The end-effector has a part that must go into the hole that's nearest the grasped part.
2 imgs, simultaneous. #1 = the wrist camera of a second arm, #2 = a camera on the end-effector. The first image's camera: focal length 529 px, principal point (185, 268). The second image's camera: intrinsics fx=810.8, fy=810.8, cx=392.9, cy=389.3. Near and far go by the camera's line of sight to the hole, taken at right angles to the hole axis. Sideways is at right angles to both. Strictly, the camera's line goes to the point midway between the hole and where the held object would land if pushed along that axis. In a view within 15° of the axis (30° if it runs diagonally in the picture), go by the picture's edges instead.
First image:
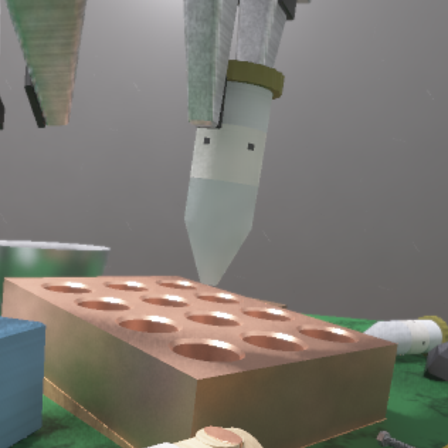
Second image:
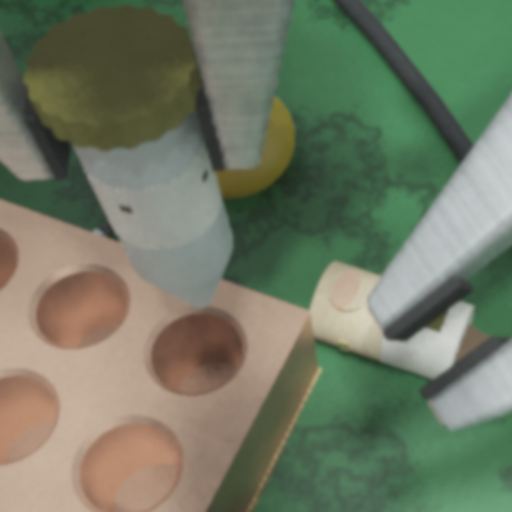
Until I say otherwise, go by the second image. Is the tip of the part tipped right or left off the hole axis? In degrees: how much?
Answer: 1° right

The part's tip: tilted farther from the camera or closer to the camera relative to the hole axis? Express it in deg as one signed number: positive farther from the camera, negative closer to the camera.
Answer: -2

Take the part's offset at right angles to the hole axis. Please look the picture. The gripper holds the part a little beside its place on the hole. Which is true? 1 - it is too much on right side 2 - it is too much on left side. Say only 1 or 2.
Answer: 1

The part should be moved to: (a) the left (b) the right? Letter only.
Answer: a

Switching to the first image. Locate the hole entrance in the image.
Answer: (206, 349)

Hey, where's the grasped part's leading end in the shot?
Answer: (208, 283)

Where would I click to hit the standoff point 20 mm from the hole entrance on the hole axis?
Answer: (213, 289)

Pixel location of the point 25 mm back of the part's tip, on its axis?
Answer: (220, 203)

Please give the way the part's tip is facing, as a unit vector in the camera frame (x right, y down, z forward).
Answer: [-0.14, 0.98, 0.13]

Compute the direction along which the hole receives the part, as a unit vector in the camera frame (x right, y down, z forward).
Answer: [-0.11, 0.98, 0.14]

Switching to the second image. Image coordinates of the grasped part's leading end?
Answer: (201, 298)

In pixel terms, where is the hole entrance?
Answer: (195, 349)

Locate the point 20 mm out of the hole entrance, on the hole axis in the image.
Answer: (177, 306)

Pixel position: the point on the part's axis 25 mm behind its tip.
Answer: (173, 226)

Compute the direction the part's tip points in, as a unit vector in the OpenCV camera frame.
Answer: [0.00, 0.46, 0.89]

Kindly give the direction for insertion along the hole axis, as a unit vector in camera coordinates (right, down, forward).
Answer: [-0.02, 0.44, 0.90]

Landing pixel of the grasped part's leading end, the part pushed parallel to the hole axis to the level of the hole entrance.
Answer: (218, 347)

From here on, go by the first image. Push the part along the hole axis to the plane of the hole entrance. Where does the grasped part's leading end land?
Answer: (200, 353)
